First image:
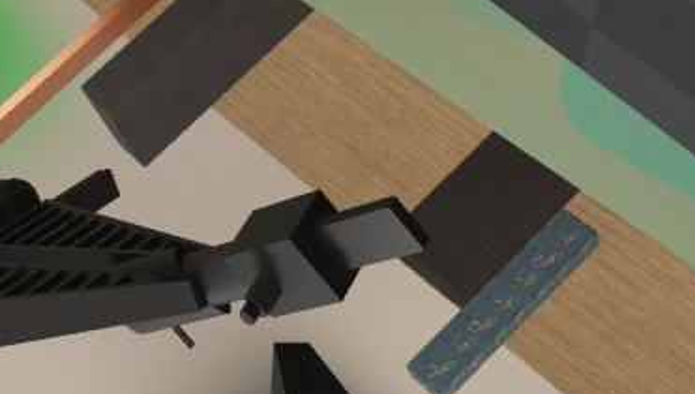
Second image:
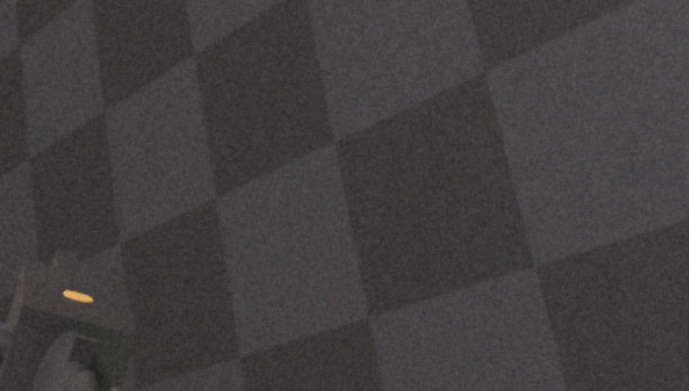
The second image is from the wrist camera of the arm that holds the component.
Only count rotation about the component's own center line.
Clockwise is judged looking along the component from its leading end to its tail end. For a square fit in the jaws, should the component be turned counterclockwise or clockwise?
clockwise
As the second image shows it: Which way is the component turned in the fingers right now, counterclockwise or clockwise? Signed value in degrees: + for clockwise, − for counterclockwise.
16
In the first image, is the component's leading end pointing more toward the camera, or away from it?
toward
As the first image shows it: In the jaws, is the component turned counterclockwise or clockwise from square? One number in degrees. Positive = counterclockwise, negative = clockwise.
16
